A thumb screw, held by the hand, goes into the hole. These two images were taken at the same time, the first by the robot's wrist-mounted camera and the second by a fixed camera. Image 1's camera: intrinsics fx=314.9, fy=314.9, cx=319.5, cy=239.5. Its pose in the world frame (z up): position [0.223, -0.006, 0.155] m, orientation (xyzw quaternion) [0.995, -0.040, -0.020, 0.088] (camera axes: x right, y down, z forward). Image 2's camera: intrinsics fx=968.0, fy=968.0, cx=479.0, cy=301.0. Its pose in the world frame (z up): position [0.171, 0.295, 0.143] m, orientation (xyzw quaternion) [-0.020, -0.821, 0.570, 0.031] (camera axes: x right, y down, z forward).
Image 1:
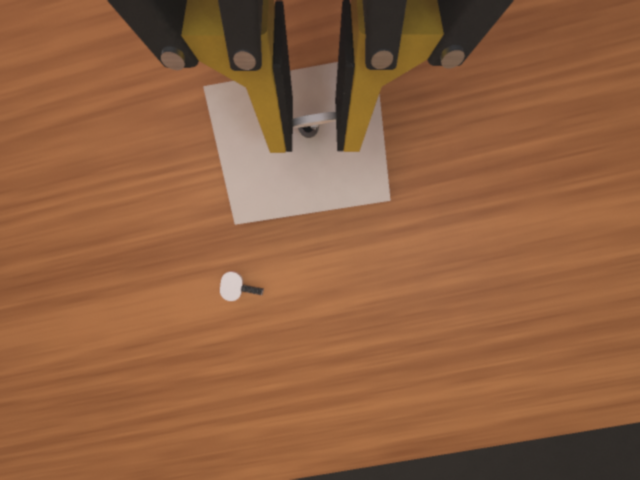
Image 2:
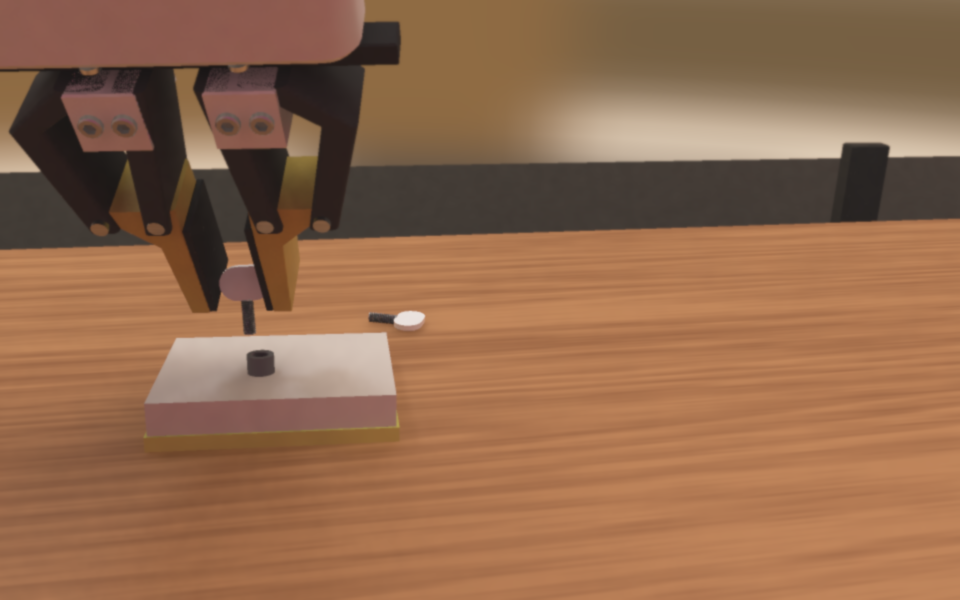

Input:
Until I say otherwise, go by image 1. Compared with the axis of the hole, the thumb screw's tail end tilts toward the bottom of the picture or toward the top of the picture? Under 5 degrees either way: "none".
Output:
none
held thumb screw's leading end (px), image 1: (314, 124)
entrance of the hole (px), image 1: (308, 126)
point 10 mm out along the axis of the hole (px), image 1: (306, 123)
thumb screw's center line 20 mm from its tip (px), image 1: (314, 118)
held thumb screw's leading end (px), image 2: (249, 333)
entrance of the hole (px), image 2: (260, 354)
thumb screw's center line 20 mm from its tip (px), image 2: (244, 269)
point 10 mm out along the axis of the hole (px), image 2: (258, 323)
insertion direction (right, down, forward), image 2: [-0.02, 0.96, 0.28]
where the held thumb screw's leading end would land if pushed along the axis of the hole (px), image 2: (250, 354)
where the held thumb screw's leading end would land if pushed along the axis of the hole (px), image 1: (315, 125)
